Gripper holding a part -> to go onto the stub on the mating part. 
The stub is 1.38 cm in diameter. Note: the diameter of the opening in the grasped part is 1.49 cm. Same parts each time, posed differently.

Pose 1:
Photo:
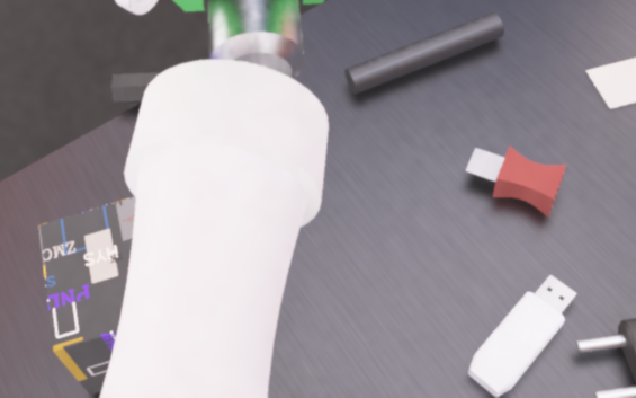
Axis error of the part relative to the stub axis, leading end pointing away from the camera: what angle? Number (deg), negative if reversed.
0
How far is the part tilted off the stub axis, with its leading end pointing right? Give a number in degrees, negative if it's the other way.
10
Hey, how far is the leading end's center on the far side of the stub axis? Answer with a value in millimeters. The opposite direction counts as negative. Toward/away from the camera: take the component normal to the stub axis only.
0
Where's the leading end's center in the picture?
x=235, y=116
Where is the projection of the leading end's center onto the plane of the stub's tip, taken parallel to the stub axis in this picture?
x=233, y=76

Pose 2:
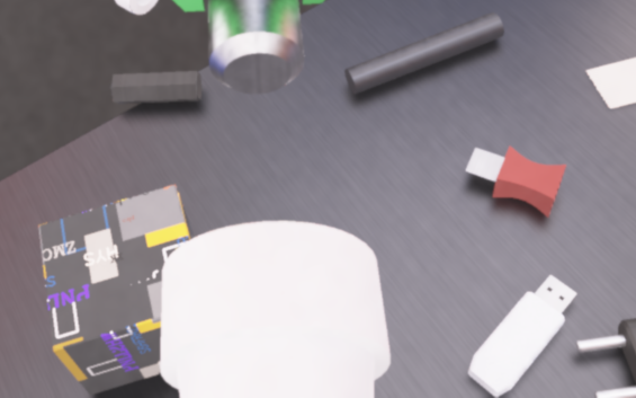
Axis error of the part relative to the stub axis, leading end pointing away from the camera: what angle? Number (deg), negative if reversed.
0
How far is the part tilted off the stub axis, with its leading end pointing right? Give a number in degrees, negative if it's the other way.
0
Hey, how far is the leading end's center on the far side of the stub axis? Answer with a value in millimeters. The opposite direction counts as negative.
0
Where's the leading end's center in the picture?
x=269, y=270
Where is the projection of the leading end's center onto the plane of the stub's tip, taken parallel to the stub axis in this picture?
x=257, y=74

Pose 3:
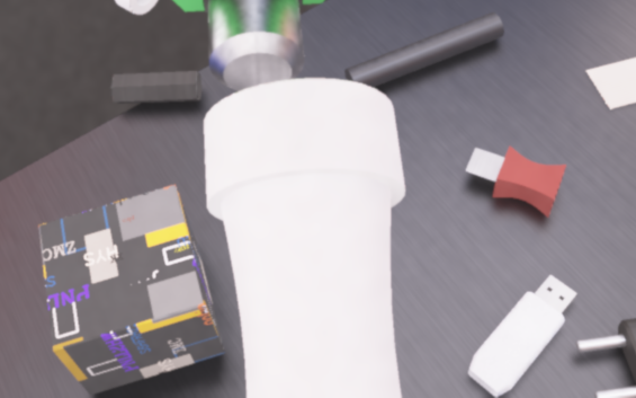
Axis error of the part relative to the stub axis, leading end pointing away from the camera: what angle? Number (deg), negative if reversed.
-12
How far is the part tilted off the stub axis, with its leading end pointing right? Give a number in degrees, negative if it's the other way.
0
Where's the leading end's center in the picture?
x=297, y=118
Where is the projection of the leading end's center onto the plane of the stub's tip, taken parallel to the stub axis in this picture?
x=293, y=71

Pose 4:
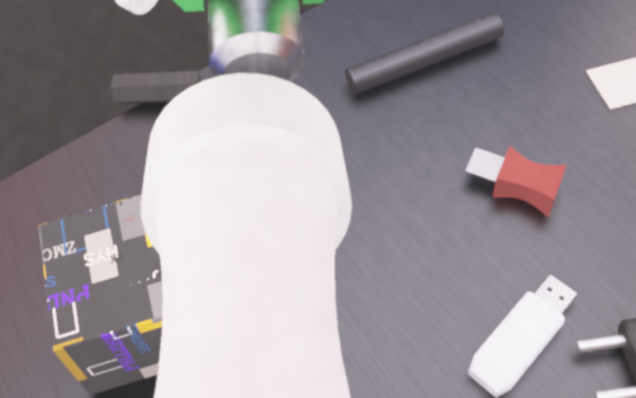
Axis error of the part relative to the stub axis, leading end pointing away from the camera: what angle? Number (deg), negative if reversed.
21
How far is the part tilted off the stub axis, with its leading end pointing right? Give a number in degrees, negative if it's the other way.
0
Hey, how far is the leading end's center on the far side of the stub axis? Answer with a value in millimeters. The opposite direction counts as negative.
1
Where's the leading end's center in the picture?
x=244, y=154
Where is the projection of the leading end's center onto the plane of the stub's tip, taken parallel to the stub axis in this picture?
x=240, y=78
